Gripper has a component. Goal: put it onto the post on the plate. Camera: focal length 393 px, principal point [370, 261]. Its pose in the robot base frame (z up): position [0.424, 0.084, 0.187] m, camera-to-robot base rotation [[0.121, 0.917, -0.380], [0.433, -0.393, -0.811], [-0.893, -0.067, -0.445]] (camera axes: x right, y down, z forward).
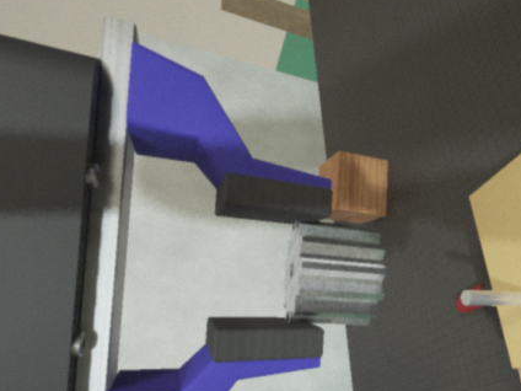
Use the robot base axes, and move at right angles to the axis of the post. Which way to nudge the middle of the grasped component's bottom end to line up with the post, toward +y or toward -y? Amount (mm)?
-y, 6.4 mm
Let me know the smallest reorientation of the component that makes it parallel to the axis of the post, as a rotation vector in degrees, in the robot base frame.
[-5, 3, 0]
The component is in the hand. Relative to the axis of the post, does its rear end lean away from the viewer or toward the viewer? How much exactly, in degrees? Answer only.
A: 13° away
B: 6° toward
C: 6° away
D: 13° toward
C
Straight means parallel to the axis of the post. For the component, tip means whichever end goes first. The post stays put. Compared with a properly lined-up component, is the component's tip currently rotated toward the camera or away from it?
The tip is rotated 6° toward the camera.
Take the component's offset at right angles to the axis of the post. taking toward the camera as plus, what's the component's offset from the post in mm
+4.7 mm
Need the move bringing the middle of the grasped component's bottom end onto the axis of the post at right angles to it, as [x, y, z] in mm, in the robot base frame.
[3.4, -6.4, 0.0]
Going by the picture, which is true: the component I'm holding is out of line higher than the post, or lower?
higher
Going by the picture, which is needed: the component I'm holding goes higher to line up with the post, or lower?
lower
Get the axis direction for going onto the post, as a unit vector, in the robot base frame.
[0.00, 0.00, -1.00]
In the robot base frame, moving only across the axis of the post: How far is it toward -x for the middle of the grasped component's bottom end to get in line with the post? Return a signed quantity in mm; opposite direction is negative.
-3.4
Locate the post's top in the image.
[465, 297]
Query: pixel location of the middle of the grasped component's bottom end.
[367, 276]
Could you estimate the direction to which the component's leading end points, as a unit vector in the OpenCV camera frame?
[0.93, 0.09, 0.35]
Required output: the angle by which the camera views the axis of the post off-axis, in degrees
50°
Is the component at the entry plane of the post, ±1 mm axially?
No
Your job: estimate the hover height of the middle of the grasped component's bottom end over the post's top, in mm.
41.5 mm
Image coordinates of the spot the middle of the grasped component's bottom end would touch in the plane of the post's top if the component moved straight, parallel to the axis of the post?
[475, 282]
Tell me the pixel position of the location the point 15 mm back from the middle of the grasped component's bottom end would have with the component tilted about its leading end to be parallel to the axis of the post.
[320, 273]
